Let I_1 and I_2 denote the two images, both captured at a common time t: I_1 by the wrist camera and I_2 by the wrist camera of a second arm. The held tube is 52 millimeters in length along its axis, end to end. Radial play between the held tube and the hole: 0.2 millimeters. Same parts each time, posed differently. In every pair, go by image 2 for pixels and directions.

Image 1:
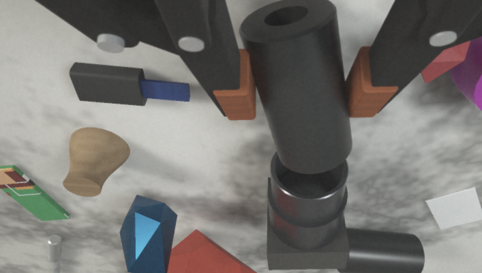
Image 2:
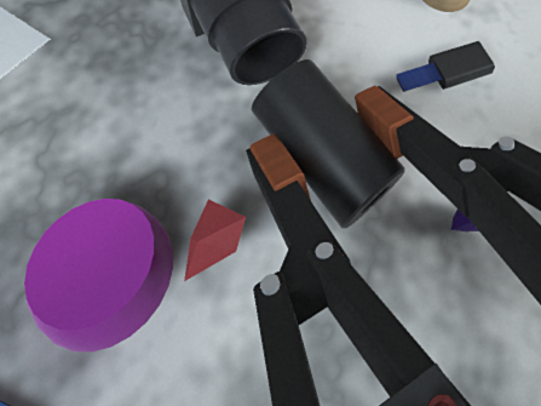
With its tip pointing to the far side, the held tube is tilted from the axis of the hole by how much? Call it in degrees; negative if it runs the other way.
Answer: -9.2
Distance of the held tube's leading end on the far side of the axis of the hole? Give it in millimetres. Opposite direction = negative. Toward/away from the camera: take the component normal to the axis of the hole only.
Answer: -2.2
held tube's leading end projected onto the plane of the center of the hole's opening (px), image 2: (267, 56)

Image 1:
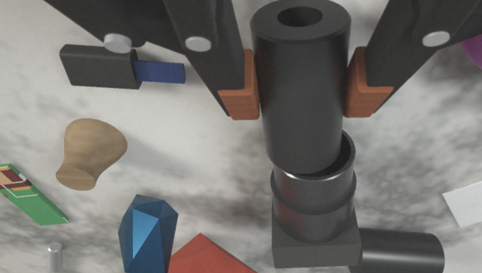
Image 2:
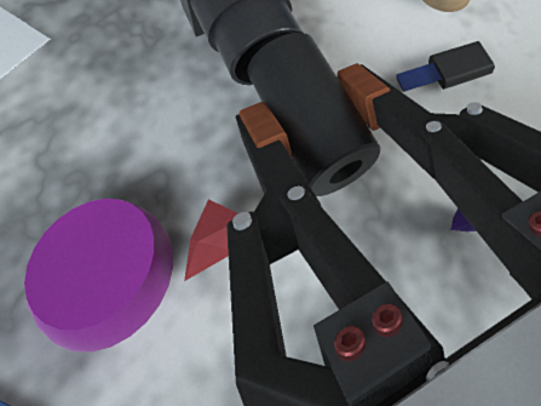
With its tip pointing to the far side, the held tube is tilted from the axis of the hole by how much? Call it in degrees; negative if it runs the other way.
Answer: 0.0
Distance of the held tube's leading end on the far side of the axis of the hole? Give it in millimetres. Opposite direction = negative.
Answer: 0.7
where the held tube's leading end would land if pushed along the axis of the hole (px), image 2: (279, 53)

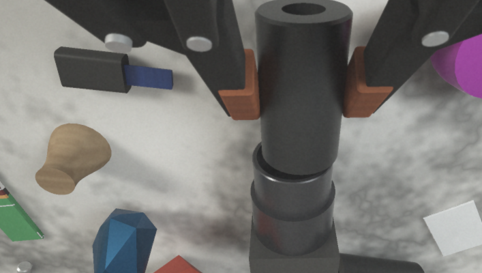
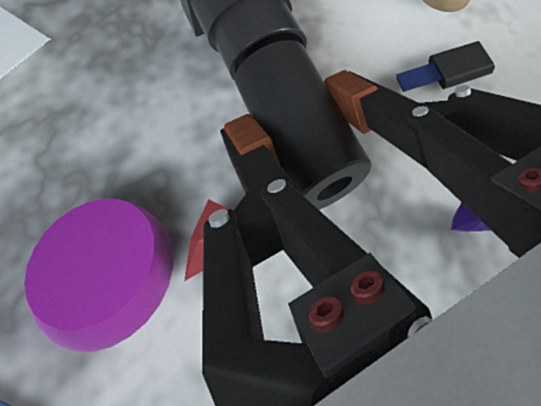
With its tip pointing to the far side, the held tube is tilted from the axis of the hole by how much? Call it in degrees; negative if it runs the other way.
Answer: -0.4
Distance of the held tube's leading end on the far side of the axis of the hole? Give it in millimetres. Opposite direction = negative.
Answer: -5.4
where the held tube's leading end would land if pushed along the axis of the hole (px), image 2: (263, 53)

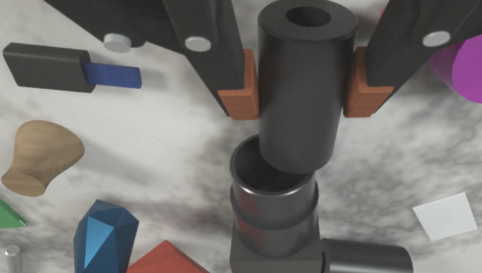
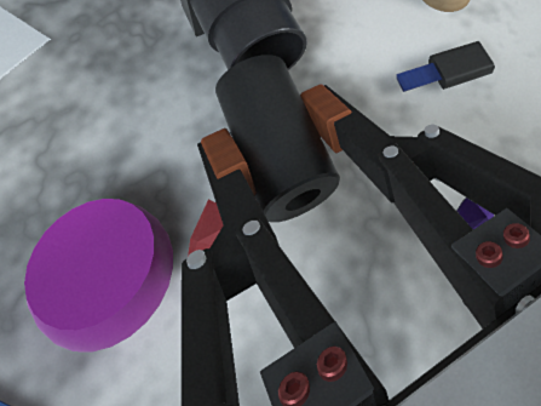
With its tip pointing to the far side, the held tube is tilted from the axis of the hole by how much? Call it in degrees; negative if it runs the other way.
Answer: 0.7
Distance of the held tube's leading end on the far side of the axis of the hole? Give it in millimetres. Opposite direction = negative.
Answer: 4.6
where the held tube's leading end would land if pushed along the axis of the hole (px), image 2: (249, 76)

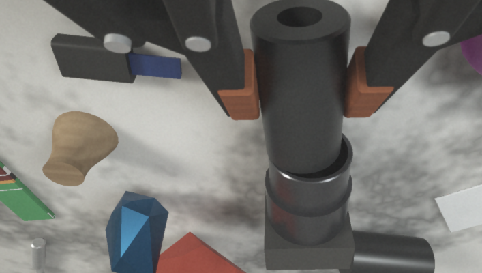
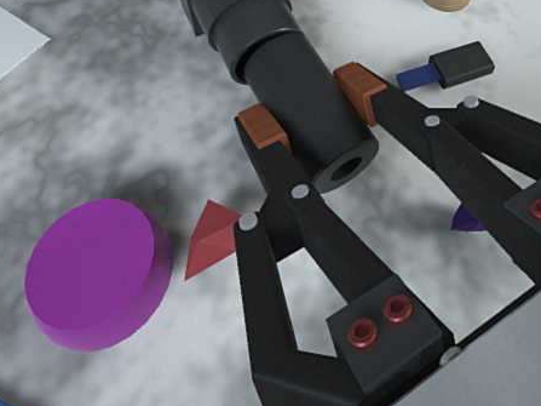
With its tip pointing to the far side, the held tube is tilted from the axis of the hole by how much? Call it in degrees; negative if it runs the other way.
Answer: -0.6
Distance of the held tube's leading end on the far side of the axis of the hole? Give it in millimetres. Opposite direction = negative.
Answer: 2.0
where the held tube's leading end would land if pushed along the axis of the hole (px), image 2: (276, 57)
